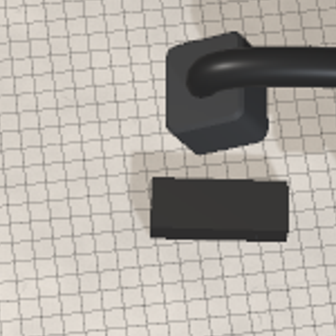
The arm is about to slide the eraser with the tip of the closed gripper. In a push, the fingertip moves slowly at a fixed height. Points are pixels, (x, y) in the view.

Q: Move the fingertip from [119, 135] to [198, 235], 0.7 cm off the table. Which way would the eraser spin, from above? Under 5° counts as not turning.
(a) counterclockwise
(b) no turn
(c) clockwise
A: a
